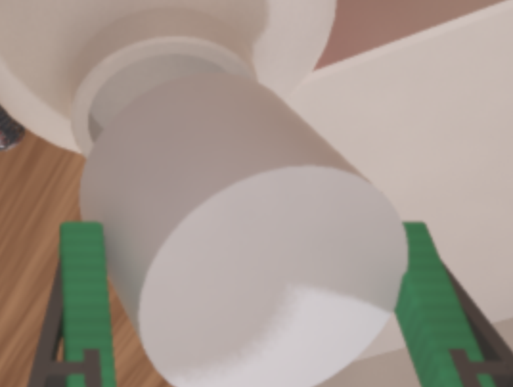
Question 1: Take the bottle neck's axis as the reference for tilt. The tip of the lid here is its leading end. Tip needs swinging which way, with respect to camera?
Toward the camera.
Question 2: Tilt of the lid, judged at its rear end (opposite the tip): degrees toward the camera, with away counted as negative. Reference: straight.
10.7°
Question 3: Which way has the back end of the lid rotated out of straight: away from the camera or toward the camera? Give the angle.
Toward the camera, 10.7°
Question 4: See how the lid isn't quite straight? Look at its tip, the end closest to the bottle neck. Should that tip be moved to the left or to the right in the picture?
Right
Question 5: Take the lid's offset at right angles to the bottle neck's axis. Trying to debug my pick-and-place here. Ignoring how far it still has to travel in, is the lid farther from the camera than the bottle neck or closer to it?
Farther
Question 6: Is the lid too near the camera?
No
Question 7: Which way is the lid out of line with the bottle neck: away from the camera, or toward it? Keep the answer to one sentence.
It is out of line away from the camera.
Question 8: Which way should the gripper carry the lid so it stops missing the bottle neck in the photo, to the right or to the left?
It should carry it to the left.
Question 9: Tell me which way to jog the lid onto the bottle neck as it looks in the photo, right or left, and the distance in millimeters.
Left, 2.5 millimeters
